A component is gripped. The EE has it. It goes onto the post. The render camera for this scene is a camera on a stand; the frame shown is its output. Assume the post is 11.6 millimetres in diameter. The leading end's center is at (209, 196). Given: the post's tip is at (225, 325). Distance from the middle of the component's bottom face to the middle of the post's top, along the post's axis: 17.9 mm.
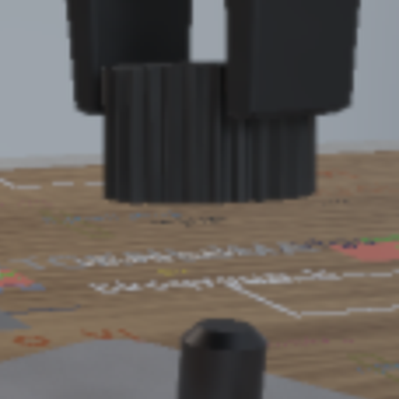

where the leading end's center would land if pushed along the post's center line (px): (198, 328)
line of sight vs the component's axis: 85 deg
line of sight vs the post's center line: 76 deg
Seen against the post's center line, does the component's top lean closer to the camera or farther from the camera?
farther
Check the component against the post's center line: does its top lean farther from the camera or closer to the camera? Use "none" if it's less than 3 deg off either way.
farther
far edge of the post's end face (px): (225, 318)
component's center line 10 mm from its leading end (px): (208, 118)
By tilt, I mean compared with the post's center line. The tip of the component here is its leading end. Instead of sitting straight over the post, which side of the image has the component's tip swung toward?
Right
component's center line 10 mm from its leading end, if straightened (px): (215, 119)
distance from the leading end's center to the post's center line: 4 mm
